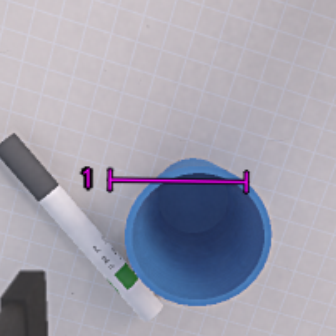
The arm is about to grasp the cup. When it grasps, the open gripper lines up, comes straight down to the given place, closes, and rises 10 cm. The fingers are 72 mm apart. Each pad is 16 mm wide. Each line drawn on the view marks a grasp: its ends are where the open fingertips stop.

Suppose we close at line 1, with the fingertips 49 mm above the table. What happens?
A finger hits the cup on the way in.
